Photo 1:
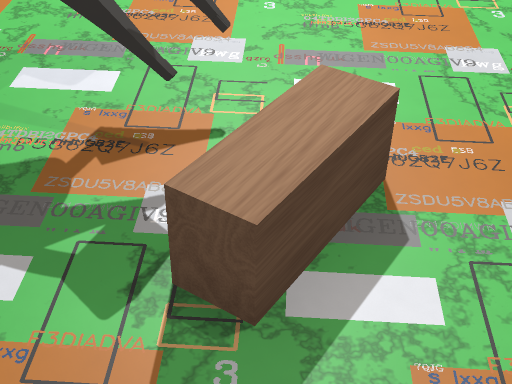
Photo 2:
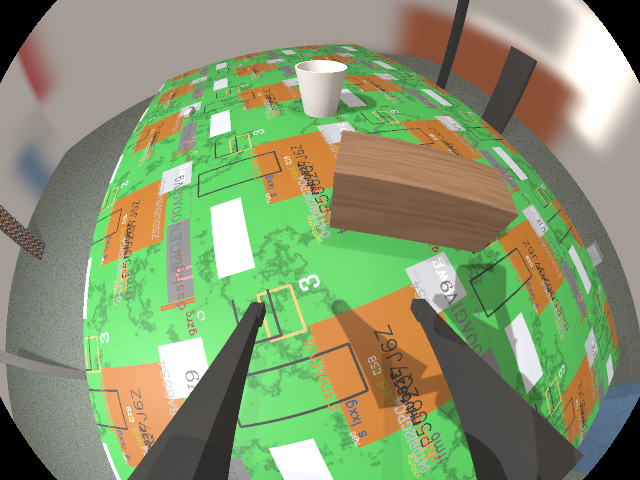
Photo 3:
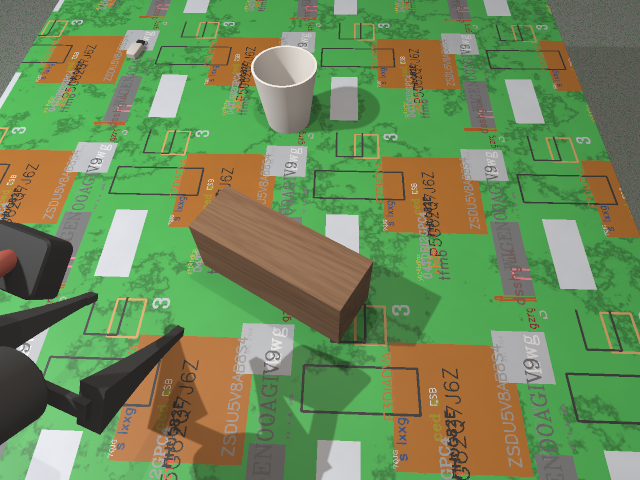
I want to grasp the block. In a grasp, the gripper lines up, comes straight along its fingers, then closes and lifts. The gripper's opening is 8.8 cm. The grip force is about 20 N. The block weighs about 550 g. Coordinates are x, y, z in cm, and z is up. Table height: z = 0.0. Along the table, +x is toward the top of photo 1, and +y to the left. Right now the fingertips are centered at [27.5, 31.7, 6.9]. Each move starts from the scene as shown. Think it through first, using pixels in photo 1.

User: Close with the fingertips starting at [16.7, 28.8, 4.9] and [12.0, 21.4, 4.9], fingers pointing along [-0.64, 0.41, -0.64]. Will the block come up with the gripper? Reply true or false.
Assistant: Open fingertips: [234, 148] and [349, 191]
Their height above the table: 4.9 cm
Way in: clear.
The fingers overlap it by 5.1 cm from their tips.
Width at the pads: 6.3 cm
Once gripped, the pads press on it head-on.
Weight: about 550 g
Center of mass: [291, 180]
The pads can hold that.
Answer: true

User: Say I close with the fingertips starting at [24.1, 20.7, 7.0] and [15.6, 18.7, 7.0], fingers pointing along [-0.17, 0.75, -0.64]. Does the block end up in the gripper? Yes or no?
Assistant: Open fingertips: [344, 73] and [387, 134]
Their height above the table: 7.0 cm
Way in: clear.
The fingers overlap it by 1.9 cm from their tips.
They meet a corner or a slope.
That's too steep for friction to hold.
Answer: No
